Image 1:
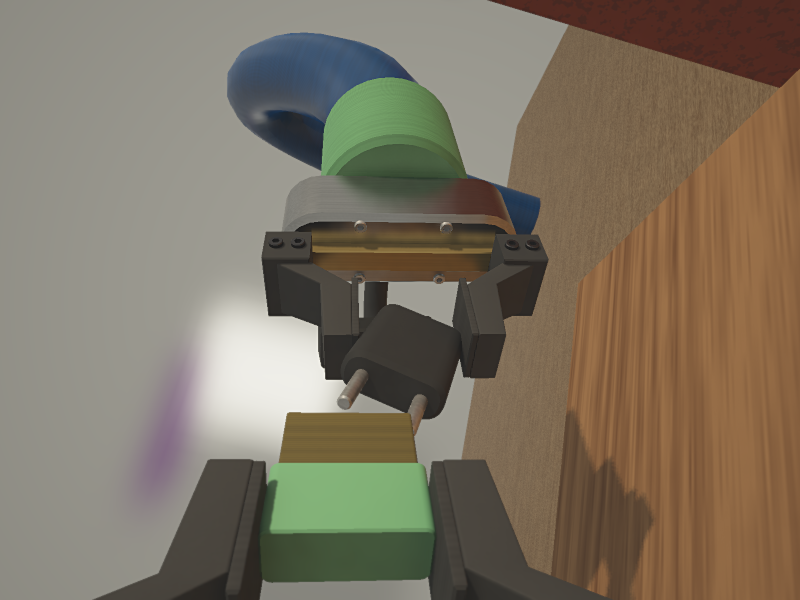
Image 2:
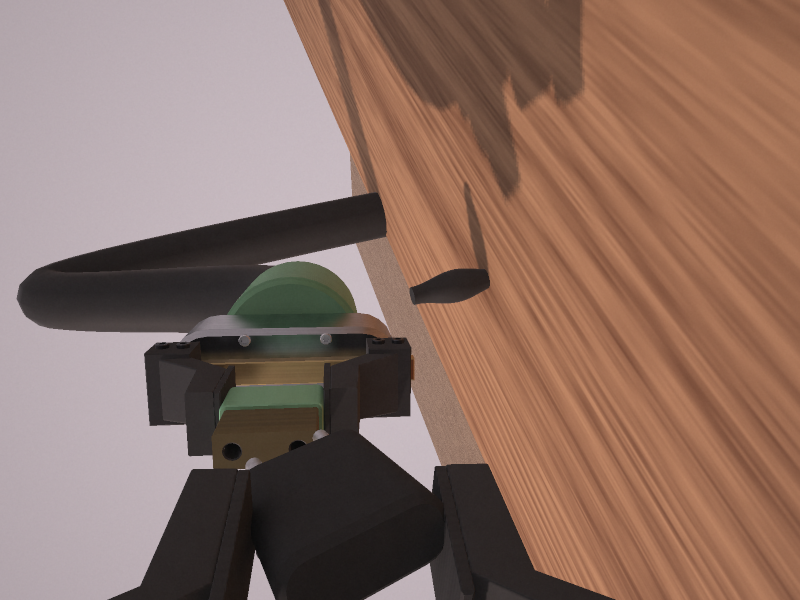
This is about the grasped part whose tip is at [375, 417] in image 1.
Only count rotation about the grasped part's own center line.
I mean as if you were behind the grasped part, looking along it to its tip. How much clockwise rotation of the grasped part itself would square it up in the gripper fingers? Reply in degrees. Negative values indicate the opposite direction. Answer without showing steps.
17
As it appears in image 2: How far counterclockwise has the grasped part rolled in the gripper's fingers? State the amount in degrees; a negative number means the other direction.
17
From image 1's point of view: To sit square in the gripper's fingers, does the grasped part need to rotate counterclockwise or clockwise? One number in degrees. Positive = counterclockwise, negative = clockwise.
17
